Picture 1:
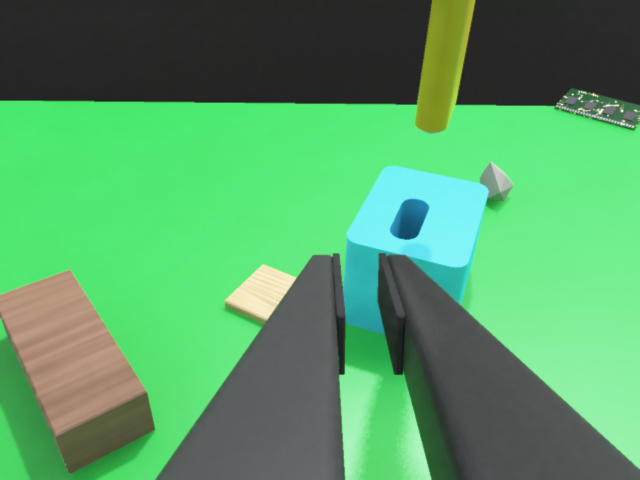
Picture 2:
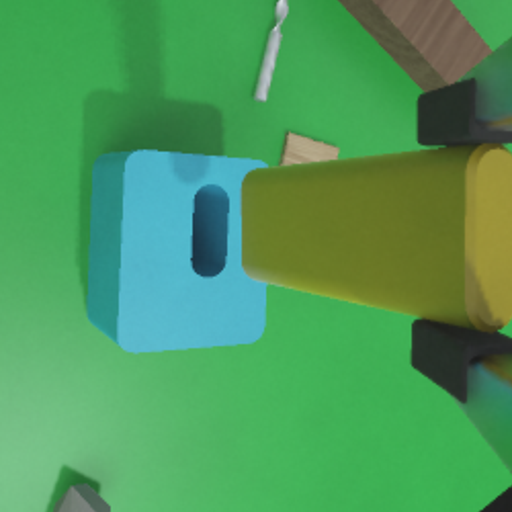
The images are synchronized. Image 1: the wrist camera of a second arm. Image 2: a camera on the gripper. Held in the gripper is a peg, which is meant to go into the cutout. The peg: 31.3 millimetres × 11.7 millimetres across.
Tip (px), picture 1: (435, 115)
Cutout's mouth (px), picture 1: (410, 218)
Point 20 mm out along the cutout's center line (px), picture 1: (415, 177)
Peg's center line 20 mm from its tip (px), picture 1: (443, 63)
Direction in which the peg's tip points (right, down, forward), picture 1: [-0.03, 0.77, 0.64]
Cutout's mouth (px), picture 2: (210, 231)
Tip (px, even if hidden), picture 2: (260, 224)
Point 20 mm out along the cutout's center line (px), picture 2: (232, 235)
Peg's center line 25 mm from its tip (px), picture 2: (299, 226)
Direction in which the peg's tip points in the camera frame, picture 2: [-0.59, -0.02, 0.80]
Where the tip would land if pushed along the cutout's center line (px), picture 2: (197, 215)
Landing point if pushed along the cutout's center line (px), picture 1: (417, 227)

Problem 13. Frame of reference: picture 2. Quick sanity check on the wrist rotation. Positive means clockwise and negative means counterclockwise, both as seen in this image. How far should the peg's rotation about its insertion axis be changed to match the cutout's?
2°

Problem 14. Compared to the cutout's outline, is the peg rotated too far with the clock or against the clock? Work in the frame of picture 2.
against

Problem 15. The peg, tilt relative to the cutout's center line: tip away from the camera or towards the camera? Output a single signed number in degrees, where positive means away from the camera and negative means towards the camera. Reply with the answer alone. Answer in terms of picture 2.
1

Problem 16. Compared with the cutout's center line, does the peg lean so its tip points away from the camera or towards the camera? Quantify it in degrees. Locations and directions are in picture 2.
1° away

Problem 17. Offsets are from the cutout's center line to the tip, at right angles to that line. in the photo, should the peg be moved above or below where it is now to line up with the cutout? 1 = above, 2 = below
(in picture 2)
2

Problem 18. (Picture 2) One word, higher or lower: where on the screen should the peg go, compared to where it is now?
lower

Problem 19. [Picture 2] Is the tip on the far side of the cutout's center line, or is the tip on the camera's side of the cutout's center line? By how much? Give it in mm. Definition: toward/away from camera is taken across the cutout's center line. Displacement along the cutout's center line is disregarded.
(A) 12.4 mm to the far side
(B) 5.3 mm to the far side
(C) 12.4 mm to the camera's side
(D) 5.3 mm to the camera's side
D

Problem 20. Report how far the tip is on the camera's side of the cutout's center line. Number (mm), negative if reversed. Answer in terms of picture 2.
5.3

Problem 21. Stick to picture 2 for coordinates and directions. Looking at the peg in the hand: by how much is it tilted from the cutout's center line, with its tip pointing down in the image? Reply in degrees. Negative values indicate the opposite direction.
2

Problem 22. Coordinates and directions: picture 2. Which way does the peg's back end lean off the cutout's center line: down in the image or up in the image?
Up

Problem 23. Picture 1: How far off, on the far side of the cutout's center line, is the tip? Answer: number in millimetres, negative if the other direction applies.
-5.8

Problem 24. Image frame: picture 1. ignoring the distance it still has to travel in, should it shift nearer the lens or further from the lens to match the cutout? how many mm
further from the lens, 5.8 mm

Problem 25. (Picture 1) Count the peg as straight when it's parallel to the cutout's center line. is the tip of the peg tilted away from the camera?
yes
